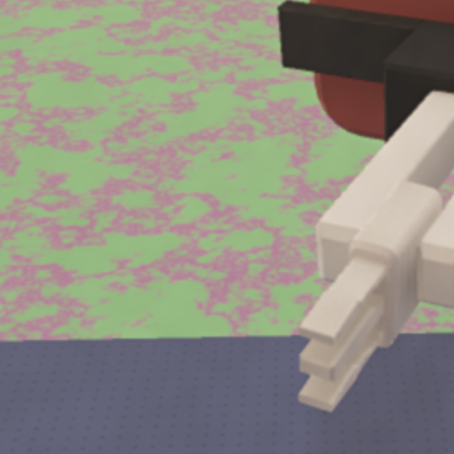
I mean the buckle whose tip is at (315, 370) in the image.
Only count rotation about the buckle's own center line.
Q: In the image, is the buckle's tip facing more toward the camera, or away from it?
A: toward
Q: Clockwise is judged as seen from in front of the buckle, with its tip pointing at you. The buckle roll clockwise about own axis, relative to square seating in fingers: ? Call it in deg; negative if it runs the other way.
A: 5
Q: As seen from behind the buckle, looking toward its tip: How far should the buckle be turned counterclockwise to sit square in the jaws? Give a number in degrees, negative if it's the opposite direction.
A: -5
